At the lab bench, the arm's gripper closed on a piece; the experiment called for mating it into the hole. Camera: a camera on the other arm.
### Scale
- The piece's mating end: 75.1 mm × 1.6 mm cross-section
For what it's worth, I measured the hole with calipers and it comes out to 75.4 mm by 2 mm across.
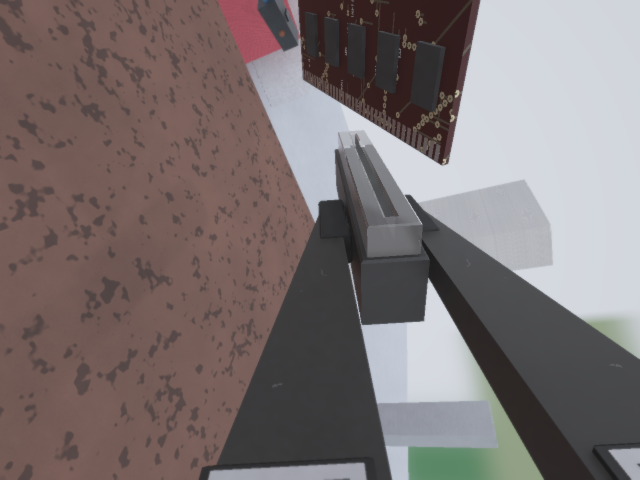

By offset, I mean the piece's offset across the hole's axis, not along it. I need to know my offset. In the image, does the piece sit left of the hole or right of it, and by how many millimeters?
Left of it, 2.5 mm
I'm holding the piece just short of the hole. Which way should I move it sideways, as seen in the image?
Right.
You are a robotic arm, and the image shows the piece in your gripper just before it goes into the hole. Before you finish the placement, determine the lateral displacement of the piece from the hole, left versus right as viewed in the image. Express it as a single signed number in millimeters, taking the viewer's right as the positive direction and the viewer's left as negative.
-2.5 mm
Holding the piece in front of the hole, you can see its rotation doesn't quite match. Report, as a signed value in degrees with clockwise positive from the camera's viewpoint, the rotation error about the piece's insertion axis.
-23 degrees
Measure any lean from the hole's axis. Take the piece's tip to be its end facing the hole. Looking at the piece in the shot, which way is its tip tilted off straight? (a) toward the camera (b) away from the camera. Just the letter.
b
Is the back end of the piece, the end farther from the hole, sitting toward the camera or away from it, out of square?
Toward the camera
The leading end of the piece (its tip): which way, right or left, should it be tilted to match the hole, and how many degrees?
Right, 2°
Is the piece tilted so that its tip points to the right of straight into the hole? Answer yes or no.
no
